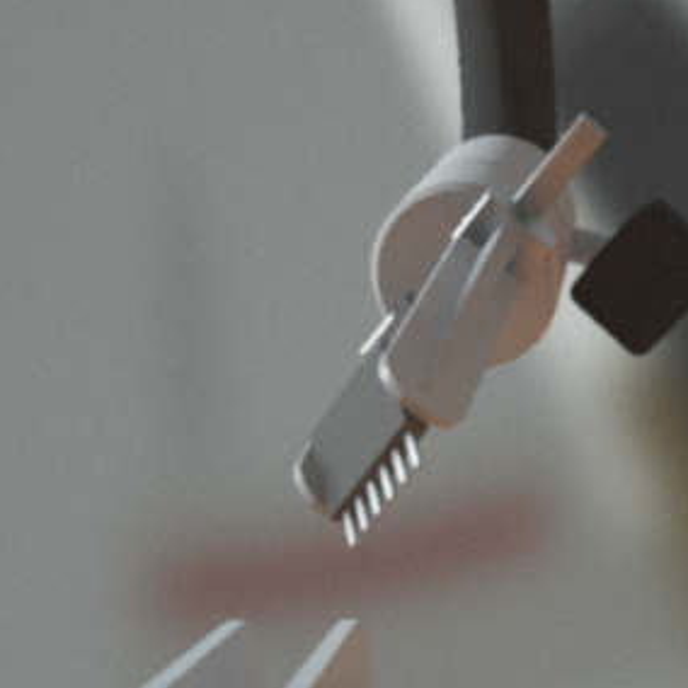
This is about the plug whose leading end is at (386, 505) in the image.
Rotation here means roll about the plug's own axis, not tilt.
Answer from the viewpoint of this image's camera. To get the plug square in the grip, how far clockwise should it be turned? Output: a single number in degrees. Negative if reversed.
3
